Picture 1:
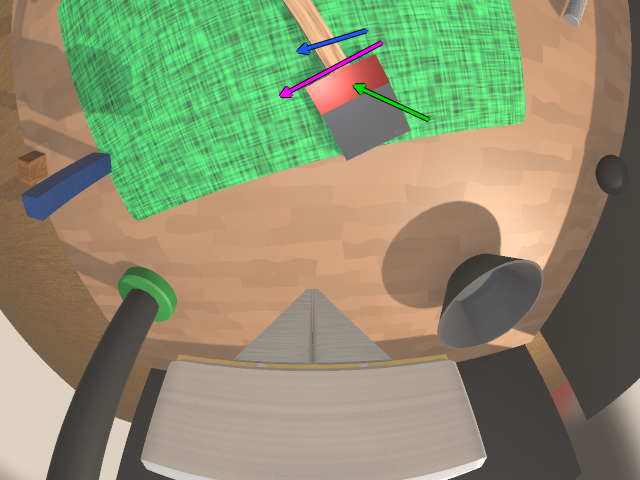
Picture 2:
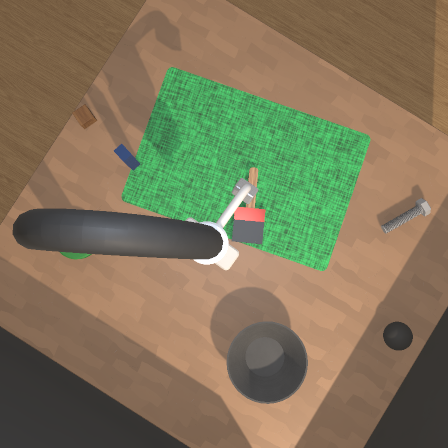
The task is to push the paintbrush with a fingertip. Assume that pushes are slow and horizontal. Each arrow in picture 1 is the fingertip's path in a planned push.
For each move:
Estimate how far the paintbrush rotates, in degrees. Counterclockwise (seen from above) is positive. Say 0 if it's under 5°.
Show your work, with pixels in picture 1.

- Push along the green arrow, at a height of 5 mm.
Center of mass: [346, 81]
Path: [427, 119] to [355, 86]
The line of the push goes through the center of mass.
The fingertip meets that side 49° from head-on, so it slides along it, and the force ends up left of the center of mass.
That turns it clockwise.
Answer: -15
